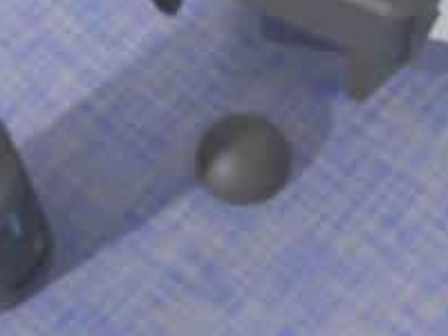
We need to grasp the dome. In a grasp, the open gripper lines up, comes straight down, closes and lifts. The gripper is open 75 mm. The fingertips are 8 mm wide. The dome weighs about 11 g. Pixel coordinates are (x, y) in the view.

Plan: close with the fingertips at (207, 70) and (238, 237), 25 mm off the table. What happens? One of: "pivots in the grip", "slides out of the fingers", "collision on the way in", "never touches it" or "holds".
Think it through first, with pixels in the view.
Way in: clear.
Between the pads: nothing. They close 4 mm short of it.
Answer: never touches it
